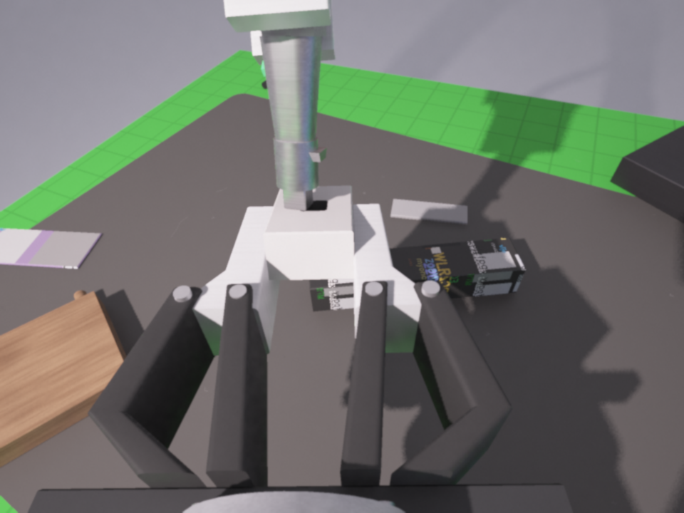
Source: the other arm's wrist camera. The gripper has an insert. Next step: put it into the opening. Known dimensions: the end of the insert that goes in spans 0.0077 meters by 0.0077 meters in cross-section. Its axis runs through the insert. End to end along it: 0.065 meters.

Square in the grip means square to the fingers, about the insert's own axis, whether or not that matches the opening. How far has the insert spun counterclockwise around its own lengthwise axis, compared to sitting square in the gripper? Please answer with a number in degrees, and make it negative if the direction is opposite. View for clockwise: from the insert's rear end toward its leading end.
-14.5
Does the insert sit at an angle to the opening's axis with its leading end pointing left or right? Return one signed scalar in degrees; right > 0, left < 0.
-2.0
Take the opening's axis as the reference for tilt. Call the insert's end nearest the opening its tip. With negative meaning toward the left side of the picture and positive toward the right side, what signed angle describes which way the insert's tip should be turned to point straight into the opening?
+2.0°
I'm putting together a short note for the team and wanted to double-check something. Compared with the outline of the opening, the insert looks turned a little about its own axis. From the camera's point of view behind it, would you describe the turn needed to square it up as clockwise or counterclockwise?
Counterclockwise
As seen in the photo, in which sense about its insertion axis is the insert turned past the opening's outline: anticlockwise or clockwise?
clockwise
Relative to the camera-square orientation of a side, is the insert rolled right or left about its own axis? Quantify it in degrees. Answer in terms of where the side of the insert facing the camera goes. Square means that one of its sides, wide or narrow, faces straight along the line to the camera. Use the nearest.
Left, 22.2°
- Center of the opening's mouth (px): [313, 205]
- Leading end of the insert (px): [298, 205]
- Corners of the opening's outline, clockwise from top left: [301, 200], [327, 200], [326, 210], [299, 211]
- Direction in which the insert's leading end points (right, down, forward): [-0.01, 0.88, 0.47]
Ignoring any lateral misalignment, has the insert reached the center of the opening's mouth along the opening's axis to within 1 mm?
Yes
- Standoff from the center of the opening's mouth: 0 mm
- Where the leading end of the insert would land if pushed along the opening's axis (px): [298, 206]
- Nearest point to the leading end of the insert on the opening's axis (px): [313, 204]
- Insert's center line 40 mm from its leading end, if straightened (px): [287, 72]
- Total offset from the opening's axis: 5 mm
